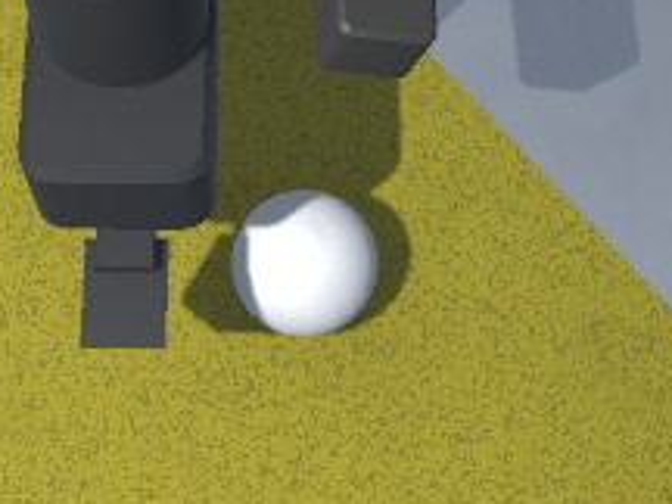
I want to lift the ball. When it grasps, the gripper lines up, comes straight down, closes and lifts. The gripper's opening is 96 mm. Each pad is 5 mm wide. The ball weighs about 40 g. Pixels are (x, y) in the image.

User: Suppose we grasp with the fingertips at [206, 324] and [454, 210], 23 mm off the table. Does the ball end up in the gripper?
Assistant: Yes
